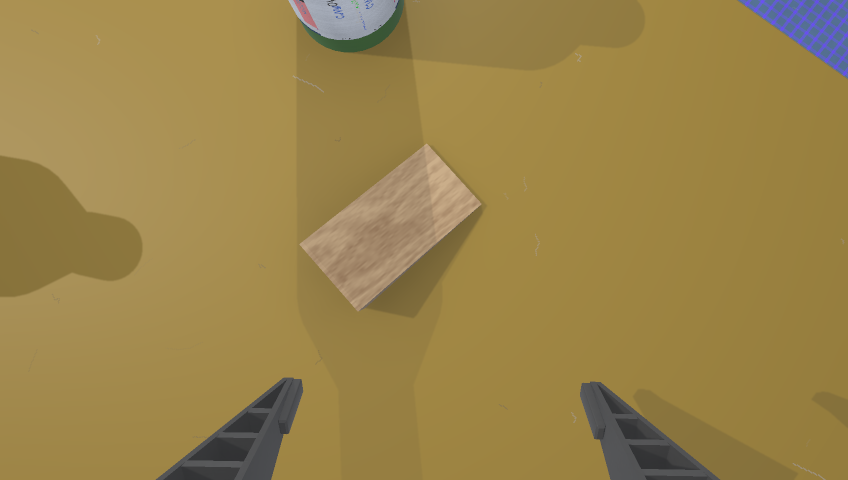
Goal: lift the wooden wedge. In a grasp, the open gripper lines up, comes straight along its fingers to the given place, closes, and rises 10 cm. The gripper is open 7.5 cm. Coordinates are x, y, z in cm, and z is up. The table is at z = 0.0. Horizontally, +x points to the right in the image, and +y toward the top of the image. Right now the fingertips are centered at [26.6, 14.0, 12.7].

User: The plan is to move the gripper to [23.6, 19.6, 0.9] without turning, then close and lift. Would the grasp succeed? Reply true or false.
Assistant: false

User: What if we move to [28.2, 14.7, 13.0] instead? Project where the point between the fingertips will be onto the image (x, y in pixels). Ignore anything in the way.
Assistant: [500, 363]

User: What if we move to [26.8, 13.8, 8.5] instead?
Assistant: [446, 365]
